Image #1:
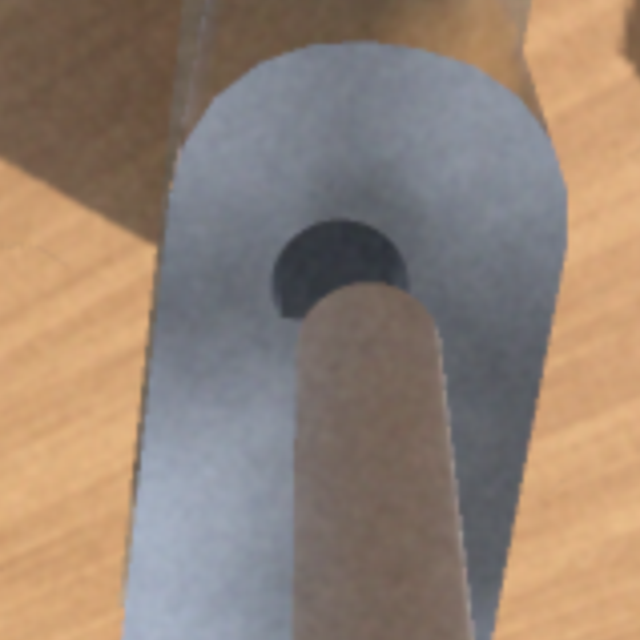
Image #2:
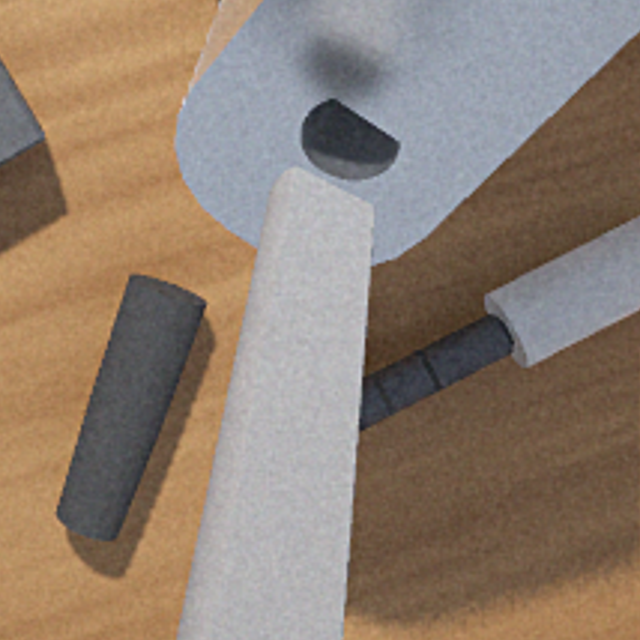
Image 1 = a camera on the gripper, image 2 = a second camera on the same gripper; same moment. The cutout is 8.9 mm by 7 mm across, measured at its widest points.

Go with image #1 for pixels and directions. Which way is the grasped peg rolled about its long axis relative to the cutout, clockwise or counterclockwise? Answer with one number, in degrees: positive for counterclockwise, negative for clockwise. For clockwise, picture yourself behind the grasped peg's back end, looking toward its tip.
8

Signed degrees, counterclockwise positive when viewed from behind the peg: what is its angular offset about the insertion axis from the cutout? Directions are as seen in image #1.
+8

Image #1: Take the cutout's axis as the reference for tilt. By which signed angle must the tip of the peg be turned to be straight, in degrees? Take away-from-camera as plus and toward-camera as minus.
+3°

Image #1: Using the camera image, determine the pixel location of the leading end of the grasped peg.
(368, 350)

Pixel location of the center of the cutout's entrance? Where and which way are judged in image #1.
(340, 286)

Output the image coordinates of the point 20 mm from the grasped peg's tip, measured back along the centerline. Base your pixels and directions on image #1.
(376, 505)

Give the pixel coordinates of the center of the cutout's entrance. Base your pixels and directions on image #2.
(350, 139)

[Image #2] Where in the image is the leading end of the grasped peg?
(321, 207)

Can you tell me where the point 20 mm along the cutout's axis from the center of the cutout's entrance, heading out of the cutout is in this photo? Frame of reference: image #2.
(327, 287)

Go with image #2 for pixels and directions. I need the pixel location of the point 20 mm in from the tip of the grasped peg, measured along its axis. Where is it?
(297, 376)

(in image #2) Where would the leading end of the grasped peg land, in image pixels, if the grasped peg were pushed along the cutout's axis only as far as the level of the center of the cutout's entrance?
(334, 130)

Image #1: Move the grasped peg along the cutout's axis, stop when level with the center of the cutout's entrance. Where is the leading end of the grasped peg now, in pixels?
(364, 287)

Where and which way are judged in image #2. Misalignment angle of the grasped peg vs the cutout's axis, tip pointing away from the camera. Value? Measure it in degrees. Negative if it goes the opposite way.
3
